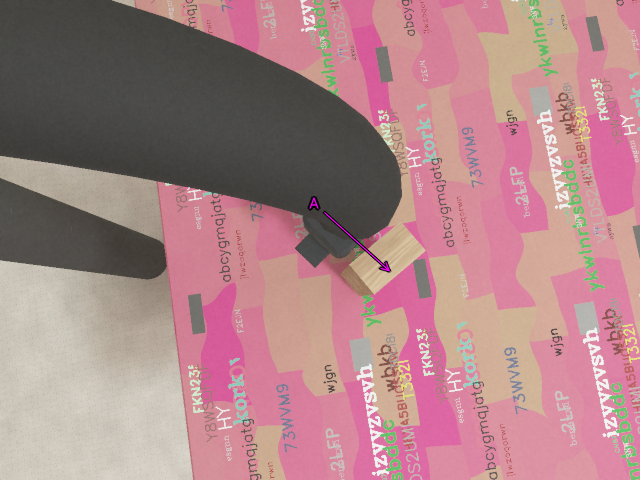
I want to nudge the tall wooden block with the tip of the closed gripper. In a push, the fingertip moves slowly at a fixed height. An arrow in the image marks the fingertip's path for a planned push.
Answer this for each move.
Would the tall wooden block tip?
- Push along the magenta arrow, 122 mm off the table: Yes.
